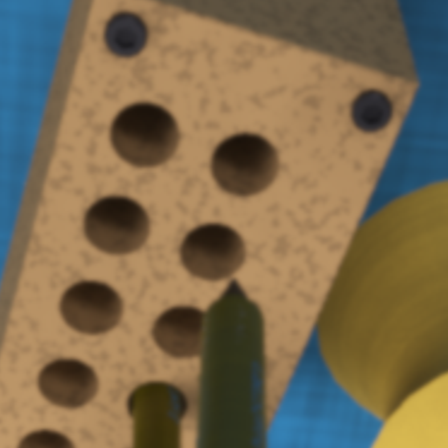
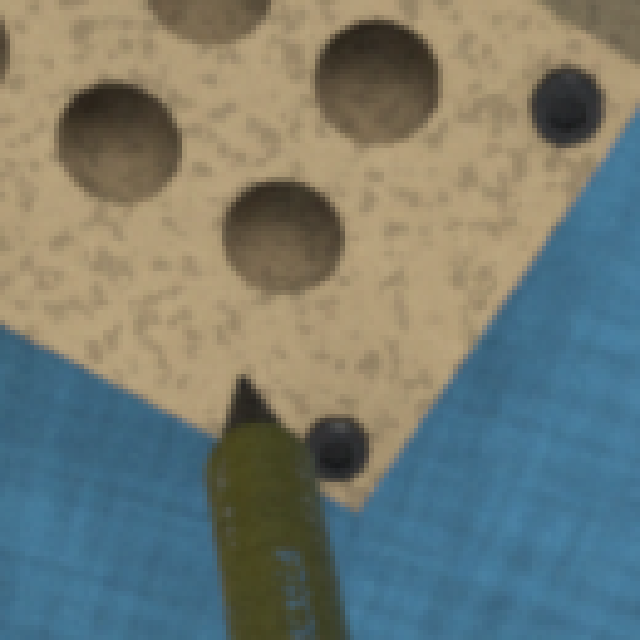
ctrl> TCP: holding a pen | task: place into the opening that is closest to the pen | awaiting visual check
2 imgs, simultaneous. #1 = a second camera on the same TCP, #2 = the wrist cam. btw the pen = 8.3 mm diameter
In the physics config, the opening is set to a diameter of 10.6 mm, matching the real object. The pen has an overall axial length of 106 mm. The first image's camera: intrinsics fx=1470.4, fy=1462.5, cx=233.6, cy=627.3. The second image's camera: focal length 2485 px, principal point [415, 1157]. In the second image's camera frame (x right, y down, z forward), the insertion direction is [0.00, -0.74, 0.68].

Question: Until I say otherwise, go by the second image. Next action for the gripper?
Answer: Swing the pen's tail end 8° left, pivoting on its leading end. Move the pen 2 mm right and 3 mm to the far side. Then push it straight in.
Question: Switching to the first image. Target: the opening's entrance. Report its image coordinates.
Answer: [244, 165]
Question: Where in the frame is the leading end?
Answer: [234, 281]
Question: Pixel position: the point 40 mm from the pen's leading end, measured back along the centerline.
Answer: [231, 423]
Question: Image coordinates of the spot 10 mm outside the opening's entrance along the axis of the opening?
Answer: [247, 197]
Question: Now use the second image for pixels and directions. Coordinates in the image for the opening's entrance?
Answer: [282, 238]
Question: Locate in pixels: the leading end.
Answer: [243, 379]
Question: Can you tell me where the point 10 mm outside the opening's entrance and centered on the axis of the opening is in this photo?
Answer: [278, 296]
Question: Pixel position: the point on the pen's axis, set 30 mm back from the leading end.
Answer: [282, 600]
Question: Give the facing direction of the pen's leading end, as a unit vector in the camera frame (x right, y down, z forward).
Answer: [-0.14, -0.73, 0.67]
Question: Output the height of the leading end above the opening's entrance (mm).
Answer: 28 mm
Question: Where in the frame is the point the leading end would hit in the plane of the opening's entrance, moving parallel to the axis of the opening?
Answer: [258, 204]
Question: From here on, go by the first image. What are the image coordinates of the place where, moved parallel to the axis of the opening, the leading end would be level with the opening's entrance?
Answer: [228, 181]
